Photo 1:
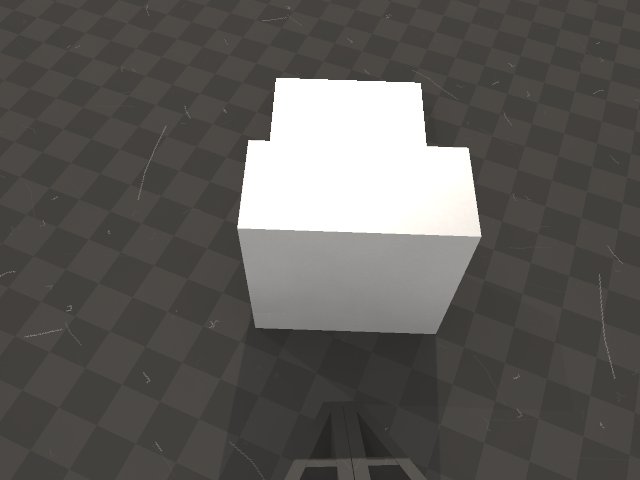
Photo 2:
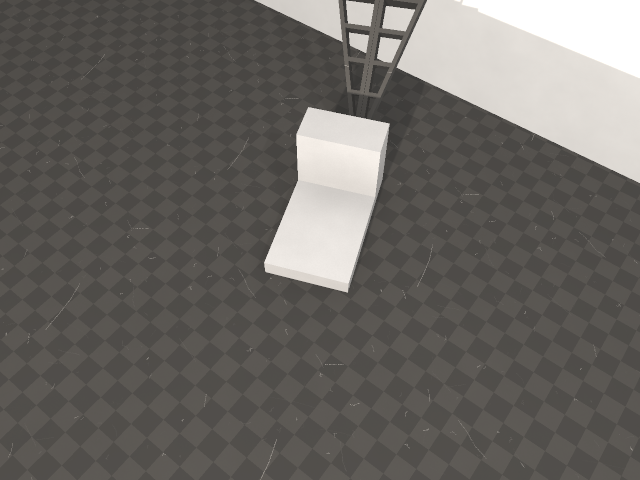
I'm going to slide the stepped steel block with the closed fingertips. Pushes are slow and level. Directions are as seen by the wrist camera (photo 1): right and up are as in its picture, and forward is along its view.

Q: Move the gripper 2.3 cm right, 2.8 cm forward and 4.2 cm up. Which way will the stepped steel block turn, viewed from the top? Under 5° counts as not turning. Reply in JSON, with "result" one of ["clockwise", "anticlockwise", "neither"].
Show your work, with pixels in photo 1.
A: The push goes from [342, 432] to [413, 266].
In photo 1, it goes mostly up.
The center of mass is at [349, 212]. Projected to the push's height, it's at [347, 233].
The push's line passes right of the center of mass.
Pushing up, right of the center of mass, turns it counterclockwise.
Answer: {"result": "anticlockwise"}
